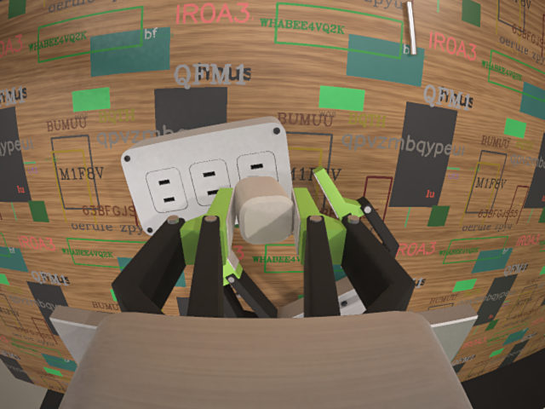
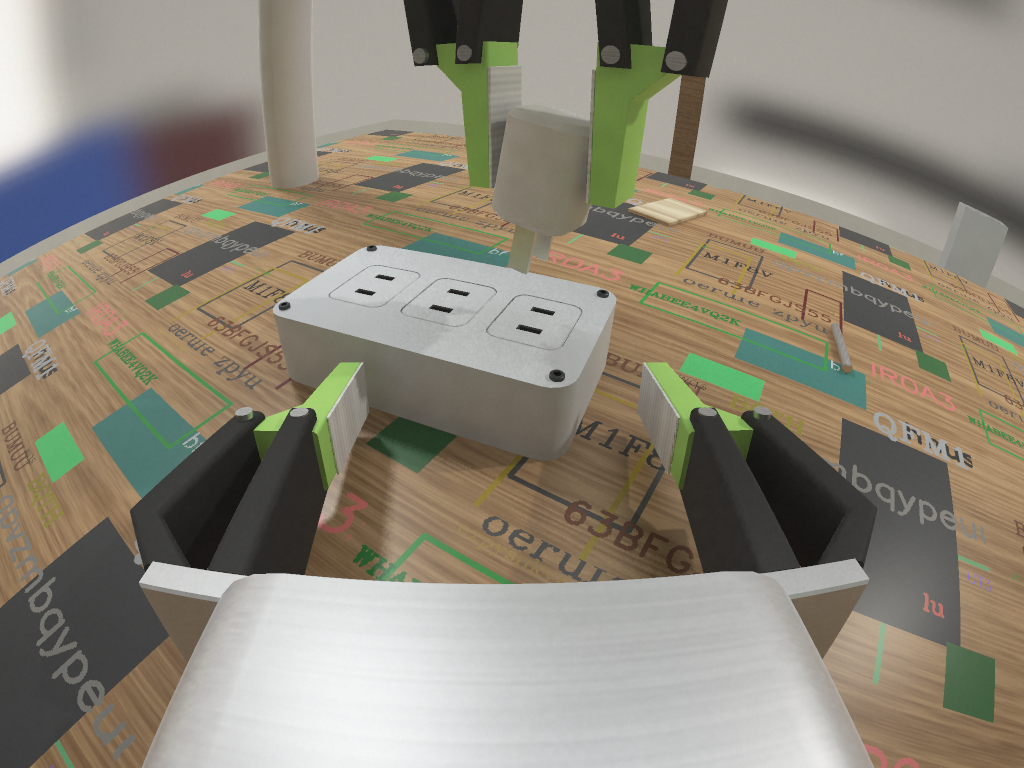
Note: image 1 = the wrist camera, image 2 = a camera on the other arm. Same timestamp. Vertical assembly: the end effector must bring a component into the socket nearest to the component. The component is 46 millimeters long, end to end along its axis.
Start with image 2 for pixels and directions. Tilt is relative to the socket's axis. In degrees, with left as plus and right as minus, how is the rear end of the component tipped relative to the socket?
-7.9°
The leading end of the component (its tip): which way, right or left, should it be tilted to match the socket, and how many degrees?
Right, 7.9°
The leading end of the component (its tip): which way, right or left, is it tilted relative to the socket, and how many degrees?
Left, 7.9°
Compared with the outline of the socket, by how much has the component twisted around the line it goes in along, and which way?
Clockwise, 8.4°.
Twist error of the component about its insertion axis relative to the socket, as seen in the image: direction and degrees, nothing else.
clockwise 8.4°
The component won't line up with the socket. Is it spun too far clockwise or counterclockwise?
It's spun 8.4° too far clockwise.
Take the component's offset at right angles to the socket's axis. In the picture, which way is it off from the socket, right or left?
left
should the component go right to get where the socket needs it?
yes
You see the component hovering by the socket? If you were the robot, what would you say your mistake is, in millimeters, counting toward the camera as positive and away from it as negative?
-2 mm
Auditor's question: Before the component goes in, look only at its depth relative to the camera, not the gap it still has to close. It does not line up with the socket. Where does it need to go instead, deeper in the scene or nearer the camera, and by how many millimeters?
Nearer the camera, 2 mm
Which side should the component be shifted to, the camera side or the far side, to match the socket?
The camera side, 2 mm.
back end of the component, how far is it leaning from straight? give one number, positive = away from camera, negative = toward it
-2.6°
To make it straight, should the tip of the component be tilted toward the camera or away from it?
The tip should be tilted 2.6° toward the camera.
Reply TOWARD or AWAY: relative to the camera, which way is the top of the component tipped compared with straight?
TOWARD
